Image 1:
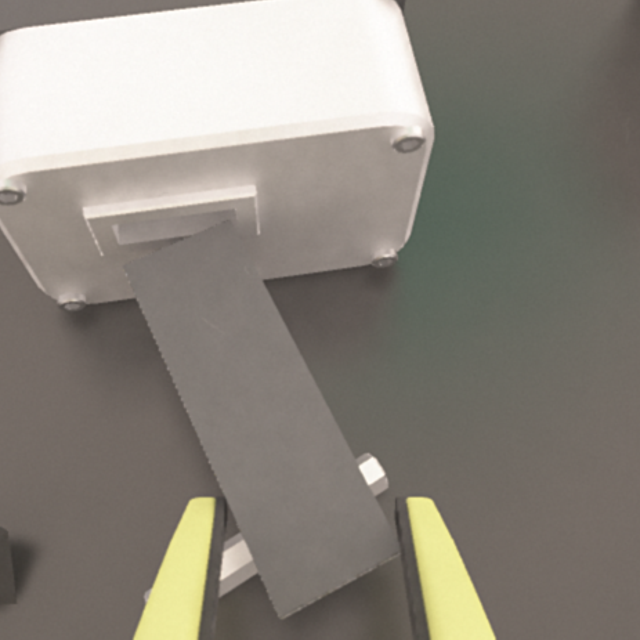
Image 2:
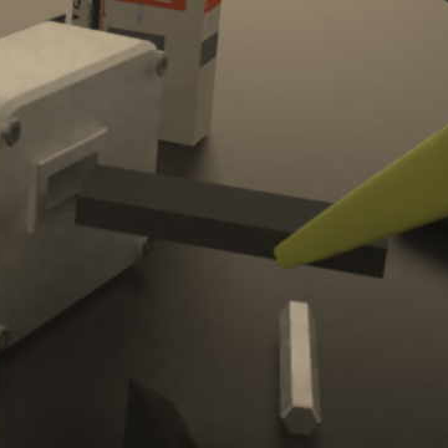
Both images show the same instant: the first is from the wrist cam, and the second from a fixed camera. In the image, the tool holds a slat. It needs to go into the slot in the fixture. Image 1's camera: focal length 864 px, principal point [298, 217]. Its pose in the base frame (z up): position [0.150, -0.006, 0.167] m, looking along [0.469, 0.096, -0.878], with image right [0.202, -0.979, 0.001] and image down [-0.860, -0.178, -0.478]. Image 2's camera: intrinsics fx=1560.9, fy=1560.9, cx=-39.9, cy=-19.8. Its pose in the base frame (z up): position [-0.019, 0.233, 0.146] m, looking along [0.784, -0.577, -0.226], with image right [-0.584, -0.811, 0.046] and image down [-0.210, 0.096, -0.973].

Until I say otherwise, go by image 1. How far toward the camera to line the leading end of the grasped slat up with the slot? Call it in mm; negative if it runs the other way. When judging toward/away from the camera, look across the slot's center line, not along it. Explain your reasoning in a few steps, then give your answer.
Image 1: tip at [178, 249], slot at [176, 227]
Image 2: tip at [85, 193], slot at [72, 179]
Let g be the gap along the axis, d the offset away from image 1's camera, and s the offset to the right in image 1
s ≈ 0.0 mm
In image 1 it looks 3.9 mm out along the axis: 0.88 g + 0.48 d = 3.9
In image 2 it looks 2.0 mm across the axis (down is positive): 0.95 d - 0.31 s = 2.0
Solving: g = 3.3 mm, d = 2.1 mm
Answer: 2.1
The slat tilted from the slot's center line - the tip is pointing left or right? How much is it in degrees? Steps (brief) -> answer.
Tip at [178, 249]
50 mm back along its center line: [307, 515]
If it were straight, that would be at [208, 546]
The difference has a component of 101.9 px right
At about 6.66 px/mm, that's 101.9 / 6.66 = 15.3 mm
Its tail end leans asin(15.3 / 50) = 18° that way, so its tip points left
Answer: 18° left
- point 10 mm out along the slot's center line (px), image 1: [181, 278]
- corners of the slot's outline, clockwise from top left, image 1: [111, 225], [235, 208], [237, 228], [119, 244]
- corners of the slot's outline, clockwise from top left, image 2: [47, 176], [98, 150], [96, 182], [45, 210]
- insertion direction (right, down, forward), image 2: [-0.83, -0.16, 0.53]
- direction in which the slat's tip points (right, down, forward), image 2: [-0.96, -0.13, 0.25]
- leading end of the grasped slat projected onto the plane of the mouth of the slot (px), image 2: [71, 189]
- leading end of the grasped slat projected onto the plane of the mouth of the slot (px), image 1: [177, 232]
